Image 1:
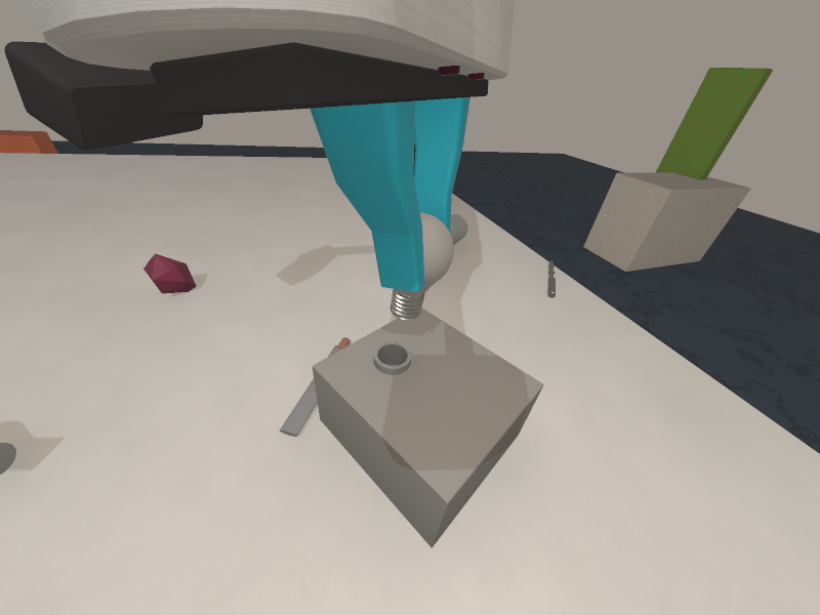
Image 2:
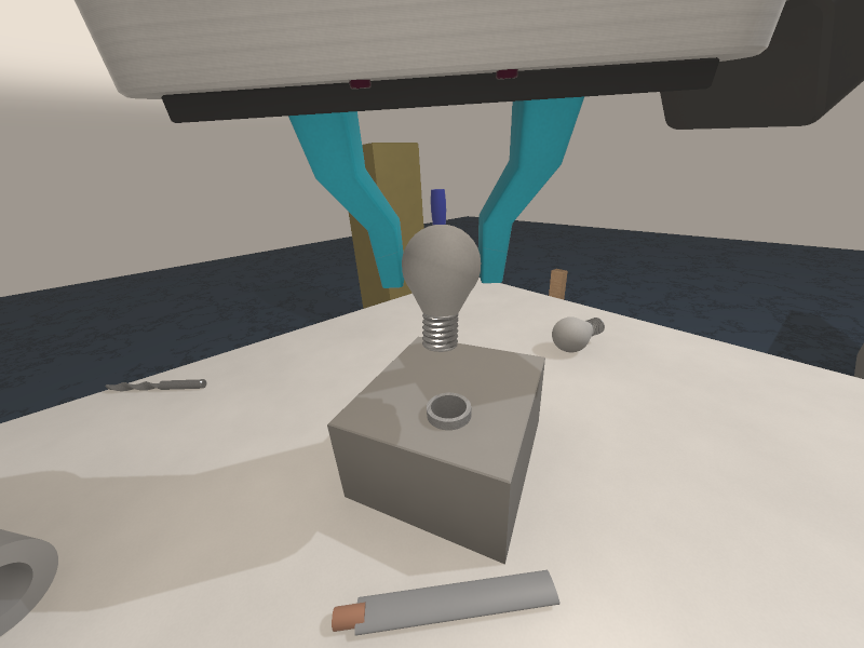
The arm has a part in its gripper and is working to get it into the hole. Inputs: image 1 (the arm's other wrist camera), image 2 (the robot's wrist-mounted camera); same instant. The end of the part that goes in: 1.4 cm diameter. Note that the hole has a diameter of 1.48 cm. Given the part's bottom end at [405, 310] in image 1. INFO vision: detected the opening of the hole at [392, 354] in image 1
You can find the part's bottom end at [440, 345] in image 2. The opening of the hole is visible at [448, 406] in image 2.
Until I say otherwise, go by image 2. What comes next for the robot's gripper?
Swing the part's top 3° left and 5° closer to the camera, pivoting on its lower end. Move the part 2.3 mm right and 3.7 mm closer to the camera. Then guide it straight in.
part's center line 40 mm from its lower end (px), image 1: [420, 228]
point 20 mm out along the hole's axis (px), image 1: [394, 323]
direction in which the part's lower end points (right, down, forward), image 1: [-0.15, 0.74, 0.66]
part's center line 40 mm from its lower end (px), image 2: [441, 239]
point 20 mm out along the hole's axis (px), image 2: [446, 365]
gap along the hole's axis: 26.9 mm
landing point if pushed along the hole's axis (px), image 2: [442, 400]
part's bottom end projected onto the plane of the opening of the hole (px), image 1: [401, 353]

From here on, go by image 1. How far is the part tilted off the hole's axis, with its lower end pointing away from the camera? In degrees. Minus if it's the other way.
5

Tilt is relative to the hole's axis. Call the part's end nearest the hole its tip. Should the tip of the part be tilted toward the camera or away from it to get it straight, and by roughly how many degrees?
Toward the camera, 5°
